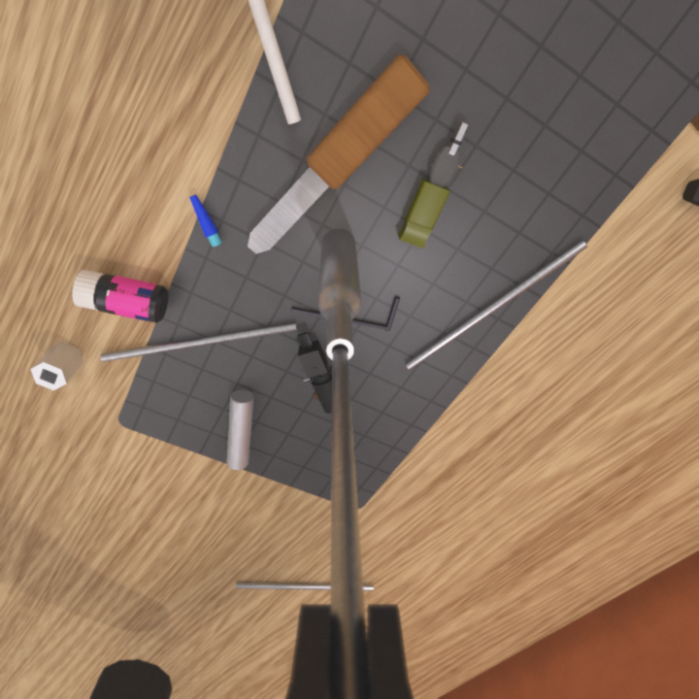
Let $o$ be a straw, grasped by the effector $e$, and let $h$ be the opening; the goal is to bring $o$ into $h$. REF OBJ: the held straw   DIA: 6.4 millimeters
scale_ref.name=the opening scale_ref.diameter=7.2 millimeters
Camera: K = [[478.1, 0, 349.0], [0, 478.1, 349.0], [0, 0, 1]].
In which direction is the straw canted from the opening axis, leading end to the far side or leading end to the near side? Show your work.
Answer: If it were straight, the straw would be seen about 33° from end-on
It's seen about 23° from end-on
Its rear end leans 33 - 23 = 10° to the near side, so its leading end points to the far side
=> Far side
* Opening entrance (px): (340, 350)
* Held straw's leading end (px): (340, 355)
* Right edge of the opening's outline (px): (348, 350)
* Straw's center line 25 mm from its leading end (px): (340, 382)
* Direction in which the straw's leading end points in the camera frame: [-0.03, -0.39, 0.92]
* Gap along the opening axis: 0.6 mm
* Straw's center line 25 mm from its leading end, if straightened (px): (340, 392)
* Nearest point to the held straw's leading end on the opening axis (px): (340, 351)
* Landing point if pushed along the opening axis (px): (340, 354)
